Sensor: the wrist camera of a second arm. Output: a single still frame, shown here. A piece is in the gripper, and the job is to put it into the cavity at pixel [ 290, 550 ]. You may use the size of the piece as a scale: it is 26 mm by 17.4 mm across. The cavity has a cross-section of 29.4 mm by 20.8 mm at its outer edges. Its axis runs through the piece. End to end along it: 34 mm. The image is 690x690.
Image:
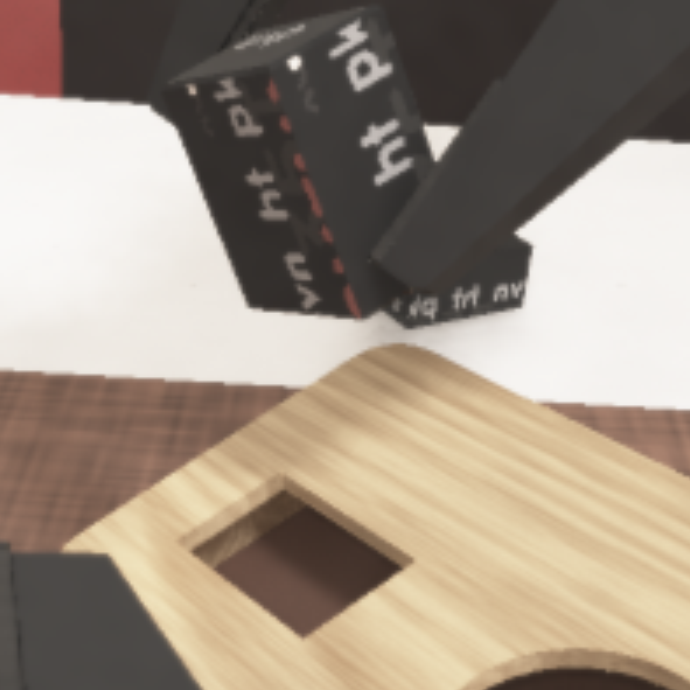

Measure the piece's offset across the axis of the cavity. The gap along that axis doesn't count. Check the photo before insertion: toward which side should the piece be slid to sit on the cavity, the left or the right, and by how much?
The left, 14.4 mm
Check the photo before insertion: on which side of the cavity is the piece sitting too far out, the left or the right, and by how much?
The right, 14.4 mm
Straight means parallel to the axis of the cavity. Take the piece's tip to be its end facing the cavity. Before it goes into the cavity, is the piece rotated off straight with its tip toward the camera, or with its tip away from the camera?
It's rotated with its tip toward the camera.
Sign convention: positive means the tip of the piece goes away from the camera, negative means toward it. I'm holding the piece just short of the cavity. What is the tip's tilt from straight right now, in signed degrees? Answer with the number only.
-16
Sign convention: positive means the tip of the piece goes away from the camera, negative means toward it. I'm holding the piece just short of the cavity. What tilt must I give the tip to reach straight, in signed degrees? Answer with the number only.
16
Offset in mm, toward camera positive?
-11.9 mm
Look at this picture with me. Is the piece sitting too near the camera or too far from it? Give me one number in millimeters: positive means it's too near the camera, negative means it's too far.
-11.9 mm
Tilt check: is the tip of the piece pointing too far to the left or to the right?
right
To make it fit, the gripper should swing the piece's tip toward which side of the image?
Left
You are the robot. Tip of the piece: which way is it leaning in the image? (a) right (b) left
a
